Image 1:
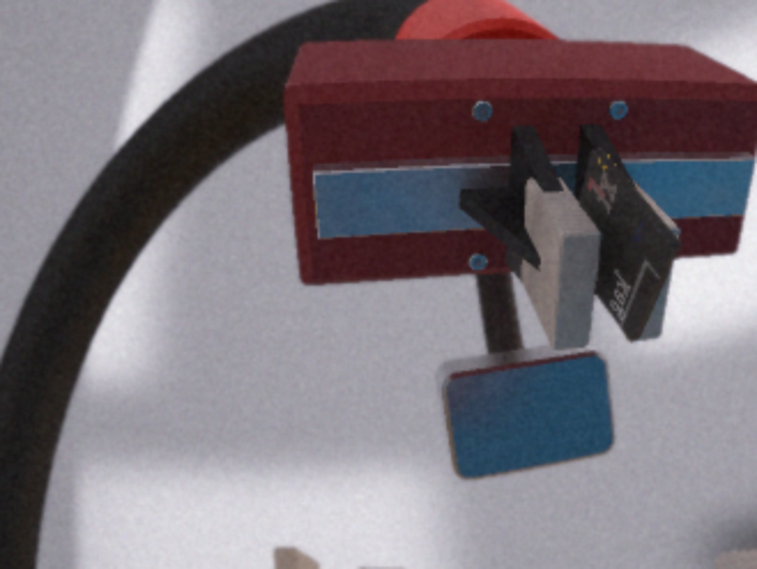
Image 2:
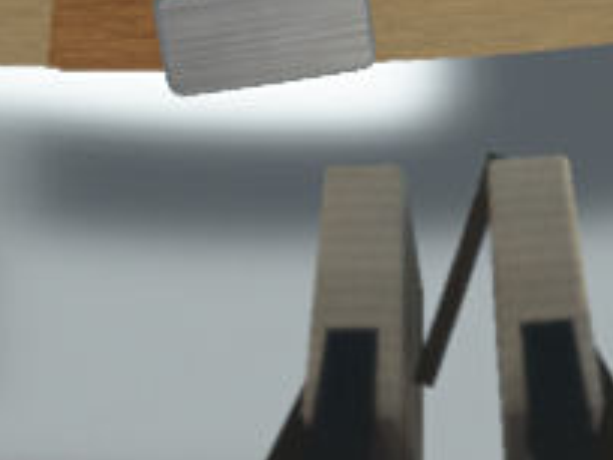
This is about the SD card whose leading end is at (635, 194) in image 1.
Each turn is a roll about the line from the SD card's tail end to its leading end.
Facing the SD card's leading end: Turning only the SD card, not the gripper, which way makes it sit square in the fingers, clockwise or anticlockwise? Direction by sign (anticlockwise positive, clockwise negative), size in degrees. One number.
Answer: -20

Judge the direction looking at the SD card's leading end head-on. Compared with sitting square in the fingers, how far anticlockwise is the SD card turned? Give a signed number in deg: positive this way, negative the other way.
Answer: 20

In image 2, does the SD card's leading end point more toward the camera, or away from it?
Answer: Away

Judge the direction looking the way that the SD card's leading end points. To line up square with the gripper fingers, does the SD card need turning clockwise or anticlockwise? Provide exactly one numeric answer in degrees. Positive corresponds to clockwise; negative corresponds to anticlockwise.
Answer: -20
